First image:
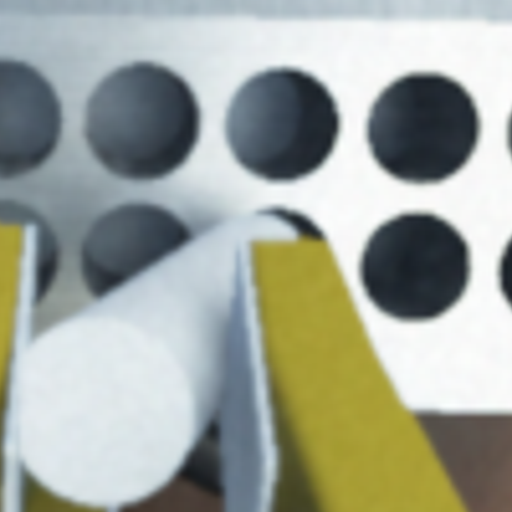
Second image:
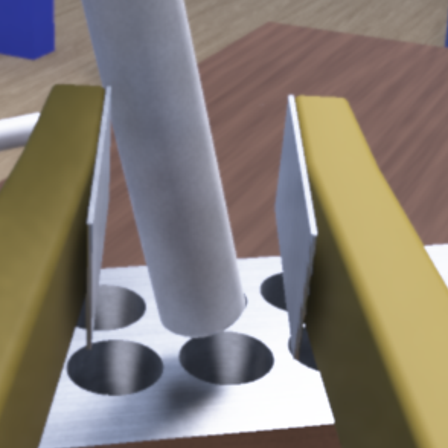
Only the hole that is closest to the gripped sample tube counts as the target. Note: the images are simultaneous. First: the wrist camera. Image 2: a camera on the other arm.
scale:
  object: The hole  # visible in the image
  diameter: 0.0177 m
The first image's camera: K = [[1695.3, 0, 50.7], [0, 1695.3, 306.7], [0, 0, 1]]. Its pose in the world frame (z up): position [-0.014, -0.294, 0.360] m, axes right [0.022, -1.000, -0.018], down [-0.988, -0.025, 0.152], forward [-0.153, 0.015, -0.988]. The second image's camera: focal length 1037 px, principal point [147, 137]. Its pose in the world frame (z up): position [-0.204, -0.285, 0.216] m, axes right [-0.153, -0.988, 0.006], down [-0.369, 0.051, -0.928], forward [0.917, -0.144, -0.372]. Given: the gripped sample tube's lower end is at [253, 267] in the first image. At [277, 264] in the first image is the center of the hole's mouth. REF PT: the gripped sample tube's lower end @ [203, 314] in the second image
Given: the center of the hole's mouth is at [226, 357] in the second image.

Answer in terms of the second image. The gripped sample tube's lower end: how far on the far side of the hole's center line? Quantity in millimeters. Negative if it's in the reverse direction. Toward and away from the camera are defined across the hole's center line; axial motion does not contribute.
0

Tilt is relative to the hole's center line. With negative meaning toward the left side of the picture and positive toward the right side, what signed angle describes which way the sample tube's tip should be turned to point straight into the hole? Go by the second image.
-12°

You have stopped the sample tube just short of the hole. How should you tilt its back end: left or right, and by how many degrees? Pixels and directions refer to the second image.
Right, 12°

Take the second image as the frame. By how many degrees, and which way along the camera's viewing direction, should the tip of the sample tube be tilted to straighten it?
2° toward the camera
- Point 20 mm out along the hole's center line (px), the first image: [293, 282]
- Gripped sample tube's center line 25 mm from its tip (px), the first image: [230, 288]
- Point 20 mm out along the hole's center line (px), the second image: [230, 260]
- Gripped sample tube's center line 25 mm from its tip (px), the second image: [176, 192]
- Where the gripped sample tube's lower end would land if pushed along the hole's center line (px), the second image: [202, 357]
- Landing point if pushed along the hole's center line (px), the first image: [247, 259]
